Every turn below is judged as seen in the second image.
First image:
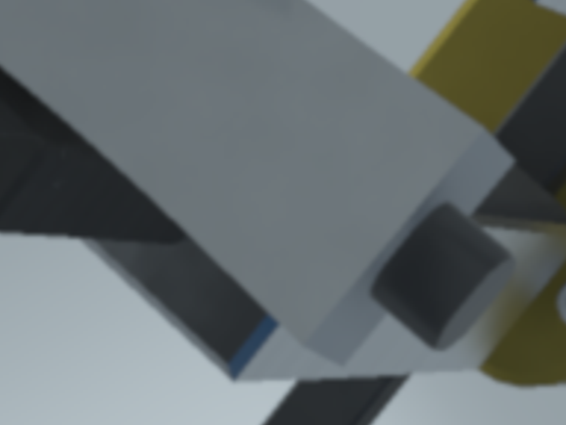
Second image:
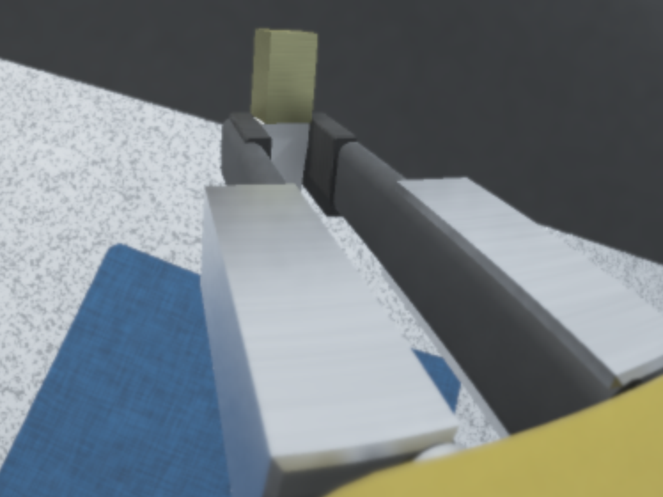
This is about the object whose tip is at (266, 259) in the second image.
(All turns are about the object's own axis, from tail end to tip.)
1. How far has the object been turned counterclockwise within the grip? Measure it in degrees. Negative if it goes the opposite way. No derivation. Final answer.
+10
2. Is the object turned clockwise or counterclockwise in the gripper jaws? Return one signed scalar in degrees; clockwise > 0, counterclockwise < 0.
-10
